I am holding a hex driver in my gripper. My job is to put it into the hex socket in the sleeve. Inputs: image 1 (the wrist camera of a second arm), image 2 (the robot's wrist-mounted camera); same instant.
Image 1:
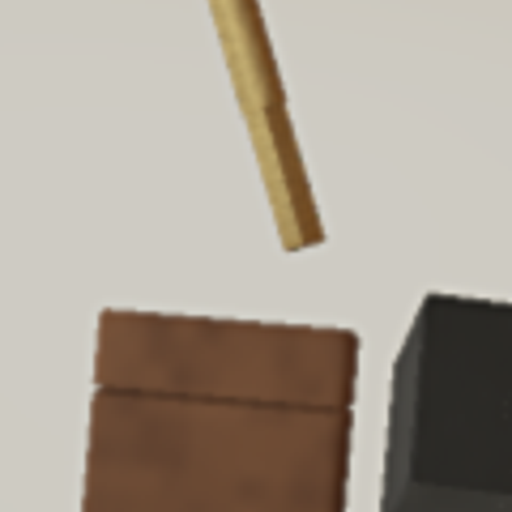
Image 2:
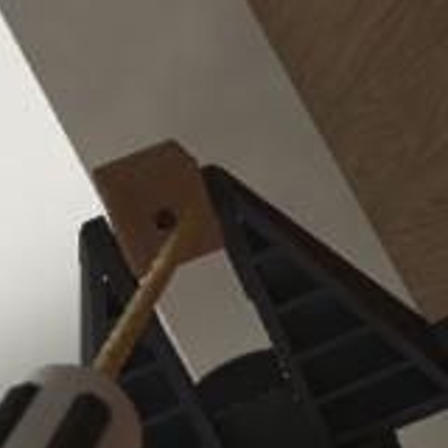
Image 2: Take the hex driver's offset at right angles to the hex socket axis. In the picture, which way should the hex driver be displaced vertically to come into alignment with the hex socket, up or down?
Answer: Down

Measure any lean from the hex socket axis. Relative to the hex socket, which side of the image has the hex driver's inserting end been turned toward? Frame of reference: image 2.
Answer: Right

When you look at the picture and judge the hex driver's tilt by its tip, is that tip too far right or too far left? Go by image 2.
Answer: The tip is too far right.

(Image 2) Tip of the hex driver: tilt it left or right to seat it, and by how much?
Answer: Left by 19°

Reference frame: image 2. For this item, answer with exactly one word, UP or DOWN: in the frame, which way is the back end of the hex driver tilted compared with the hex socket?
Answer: DOWN

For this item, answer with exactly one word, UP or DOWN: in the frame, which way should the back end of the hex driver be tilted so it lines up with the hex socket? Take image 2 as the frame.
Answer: UP

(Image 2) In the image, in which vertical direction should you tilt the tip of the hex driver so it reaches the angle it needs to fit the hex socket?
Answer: Down

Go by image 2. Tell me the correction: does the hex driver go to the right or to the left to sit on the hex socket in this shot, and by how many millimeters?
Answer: To the left, 4.1 millimeters

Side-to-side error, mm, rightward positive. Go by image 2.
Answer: 4.1 mm
